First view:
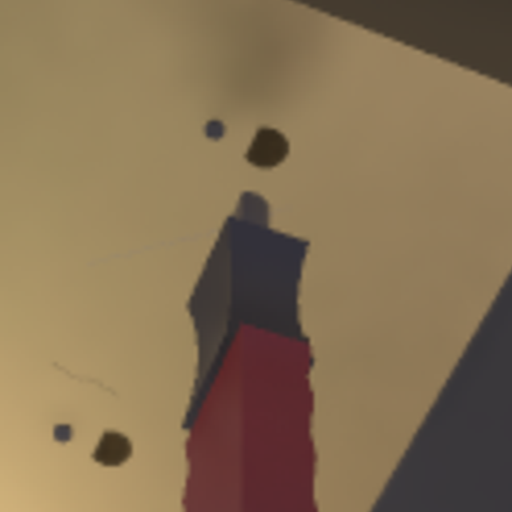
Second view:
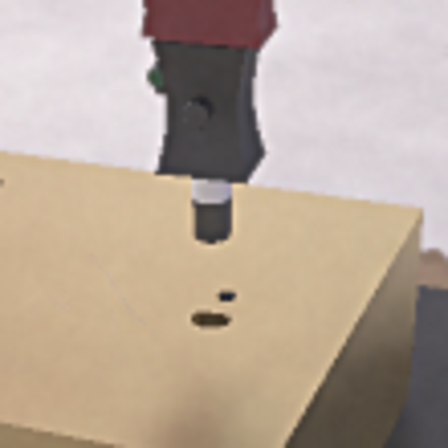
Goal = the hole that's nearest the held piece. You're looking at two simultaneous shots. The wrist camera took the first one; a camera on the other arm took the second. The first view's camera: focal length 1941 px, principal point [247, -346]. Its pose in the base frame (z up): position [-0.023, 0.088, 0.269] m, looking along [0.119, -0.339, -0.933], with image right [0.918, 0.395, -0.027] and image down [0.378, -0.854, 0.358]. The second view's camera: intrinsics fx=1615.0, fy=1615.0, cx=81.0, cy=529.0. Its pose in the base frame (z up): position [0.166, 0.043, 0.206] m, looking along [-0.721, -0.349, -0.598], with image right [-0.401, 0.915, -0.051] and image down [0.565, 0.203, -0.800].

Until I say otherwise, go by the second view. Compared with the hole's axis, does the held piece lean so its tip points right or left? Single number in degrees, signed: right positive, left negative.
1

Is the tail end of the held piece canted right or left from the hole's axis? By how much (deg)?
1 degree left

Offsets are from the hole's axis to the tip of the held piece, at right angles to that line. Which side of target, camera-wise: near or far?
Far.

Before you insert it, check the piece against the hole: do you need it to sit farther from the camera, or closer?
Closer

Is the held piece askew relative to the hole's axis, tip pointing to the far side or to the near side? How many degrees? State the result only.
2 degrees to the far side

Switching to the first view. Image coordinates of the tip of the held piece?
[247, 210]

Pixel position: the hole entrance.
[264, 147]

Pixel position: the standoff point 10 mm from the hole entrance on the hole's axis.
[262, 215]

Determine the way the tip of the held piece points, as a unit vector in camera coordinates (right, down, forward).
[0.00, -0.37, 0.93]

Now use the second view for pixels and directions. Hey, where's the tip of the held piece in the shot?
[212, 234]

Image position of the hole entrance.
[211, 318]

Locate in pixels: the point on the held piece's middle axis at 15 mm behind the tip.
[210, 103]

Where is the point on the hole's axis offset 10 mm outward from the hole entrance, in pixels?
[210, 236]

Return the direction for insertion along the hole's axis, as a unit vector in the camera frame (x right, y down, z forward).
[0.05, 0.80, 0.60]

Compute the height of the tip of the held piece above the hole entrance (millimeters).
9.6

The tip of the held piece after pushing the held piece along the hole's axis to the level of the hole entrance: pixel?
[212, 312]

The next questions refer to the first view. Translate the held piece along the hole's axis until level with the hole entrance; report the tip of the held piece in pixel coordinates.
[250, 145]
